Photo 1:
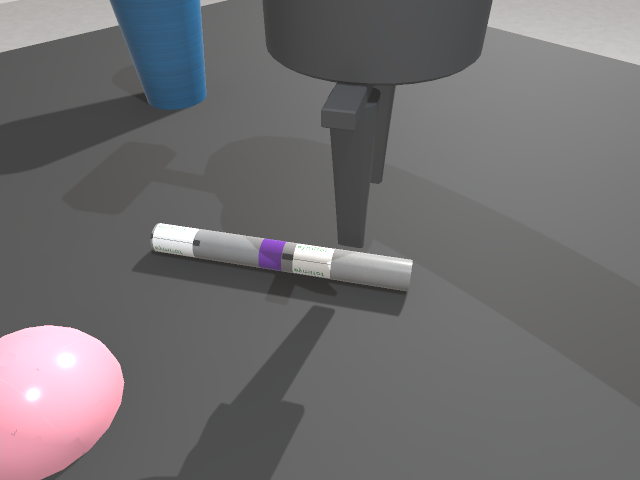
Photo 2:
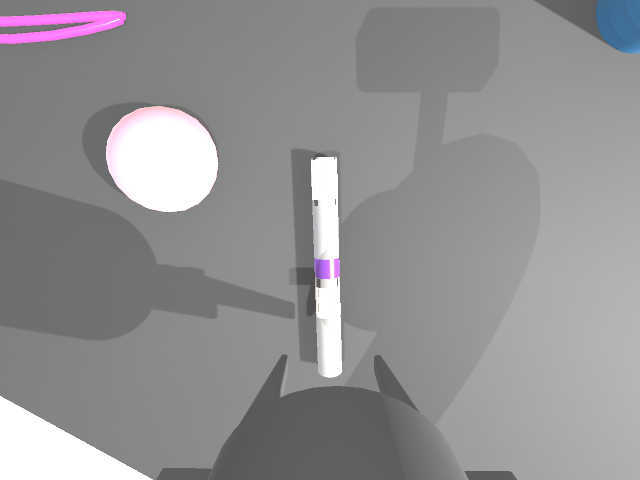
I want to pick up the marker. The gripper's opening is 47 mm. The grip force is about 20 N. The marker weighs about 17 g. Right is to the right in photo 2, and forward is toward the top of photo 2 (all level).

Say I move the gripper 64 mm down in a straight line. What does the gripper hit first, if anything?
The table
